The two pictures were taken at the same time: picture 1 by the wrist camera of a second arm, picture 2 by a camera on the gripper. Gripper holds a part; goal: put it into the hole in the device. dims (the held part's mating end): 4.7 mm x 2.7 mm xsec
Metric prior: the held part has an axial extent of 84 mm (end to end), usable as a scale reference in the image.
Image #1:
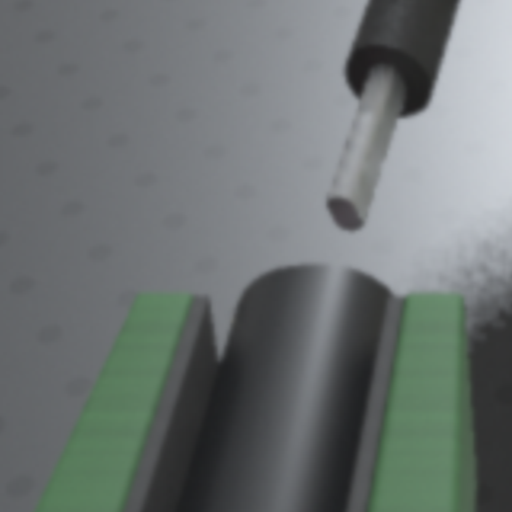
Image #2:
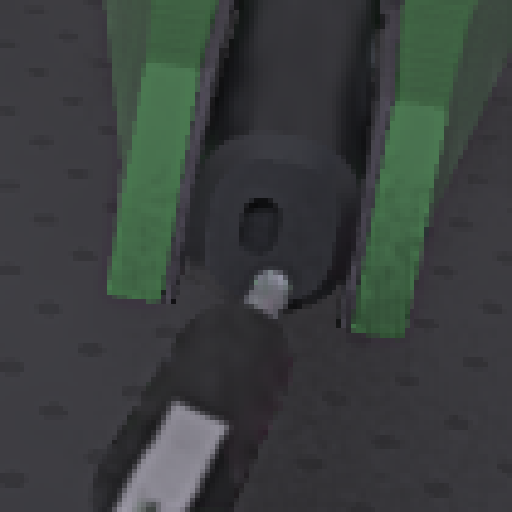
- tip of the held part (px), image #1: (344, 214)
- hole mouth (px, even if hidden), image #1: (338, 318)
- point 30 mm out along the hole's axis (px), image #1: (391, 77)
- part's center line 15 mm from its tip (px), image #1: (387, 85)
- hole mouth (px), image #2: (259, 226)
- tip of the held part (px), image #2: (265, 300)
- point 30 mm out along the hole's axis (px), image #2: (223, 419)
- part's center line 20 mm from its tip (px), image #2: (215, 394)
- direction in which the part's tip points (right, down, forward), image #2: [0.04, -0.06, 1.00]
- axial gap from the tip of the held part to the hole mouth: 12 mm
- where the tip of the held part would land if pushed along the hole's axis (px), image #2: (277, 231)
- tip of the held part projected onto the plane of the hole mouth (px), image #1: (320, 319)
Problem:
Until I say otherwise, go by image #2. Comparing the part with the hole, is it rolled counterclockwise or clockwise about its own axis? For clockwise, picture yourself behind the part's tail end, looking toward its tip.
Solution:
clockwise
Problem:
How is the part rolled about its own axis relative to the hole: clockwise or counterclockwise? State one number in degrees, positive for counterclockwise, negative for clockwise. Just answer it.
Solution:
-15
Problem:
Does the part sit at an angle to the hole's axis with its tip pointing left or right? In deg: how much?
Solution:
6 degrees right
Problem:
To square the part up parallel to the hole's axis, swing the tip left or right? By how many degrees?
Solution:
6 degrees left
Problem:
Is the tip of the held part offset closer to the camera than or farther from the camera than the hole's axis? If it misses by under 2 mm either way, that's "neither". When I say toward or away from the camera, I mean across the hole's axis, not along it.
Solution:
neither
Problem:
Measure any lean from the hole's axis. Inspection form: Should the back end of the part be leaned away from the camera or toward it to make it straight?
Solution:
The back end should be leaned 8° away from the camera.
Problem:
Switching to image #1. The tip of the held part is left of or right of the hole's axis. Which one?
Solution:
left
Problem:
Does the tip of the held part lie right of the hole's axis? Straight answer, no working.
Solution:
no
